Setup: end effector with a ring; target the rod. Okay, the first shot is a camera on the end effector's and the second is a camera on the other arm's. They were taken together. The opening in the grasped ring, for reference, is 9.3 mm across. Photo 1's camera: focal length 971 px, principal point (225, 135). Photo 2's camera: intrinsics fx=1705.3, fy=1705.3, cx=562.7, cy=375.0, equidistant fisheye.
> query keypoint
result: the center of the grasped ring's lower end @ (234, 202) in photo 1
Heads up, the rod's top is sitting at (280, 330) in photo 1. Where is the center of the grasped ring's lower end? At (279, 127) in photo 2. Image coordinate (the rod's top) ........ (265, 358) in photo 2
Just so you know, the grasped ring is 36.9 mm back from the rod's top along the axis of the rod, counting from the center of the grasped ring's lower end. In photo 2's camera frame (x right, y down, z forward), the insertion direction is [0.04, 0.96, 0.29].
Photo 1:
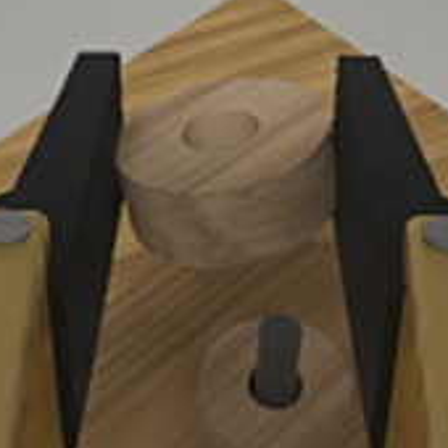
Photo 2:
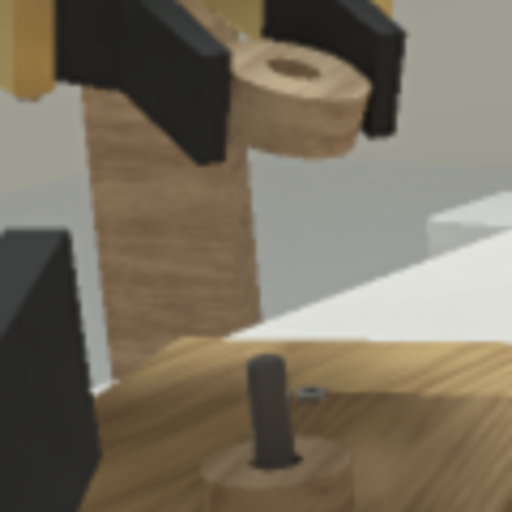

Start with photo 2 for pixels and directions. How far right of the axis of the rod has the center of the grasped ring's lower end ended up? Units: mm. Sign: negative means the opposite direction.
5.5
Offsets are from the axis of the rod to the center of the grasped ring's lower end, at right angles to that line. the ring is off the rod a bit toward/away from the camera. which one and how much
away, 6.3 mm
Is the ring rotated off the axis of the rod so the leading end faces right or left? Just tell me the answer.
Left
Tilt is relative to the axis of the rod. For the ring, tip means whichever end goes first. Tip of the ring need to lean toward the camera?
Yes
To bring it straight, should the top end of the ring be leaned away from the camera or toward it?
Lean it 13 degrees away from the camera.
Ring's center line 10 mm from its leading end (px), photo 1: (220, 132)
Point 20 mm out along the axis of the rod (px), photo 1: (288, 257)
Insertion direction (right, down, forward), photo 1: [-0.01, 0.65, 0.76]
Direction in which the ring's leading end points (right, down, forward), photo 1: [0.16, 0.85, 0.50]
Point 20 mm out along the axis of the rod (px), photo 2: (254, 239)
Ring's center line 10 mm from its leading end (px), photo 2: (293, 71)
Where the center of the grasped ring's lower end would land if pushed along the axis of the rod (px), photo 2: (297, 345)
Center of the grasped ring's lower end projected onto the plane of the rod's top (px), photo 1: (230, 350)
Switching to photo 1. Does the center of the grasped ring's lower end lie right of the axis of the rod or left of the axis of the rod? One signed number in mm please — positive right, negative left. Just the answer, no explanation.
-7.3
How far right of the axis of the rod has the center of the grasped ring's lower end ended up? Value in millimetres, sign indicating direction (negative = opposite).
-7.3
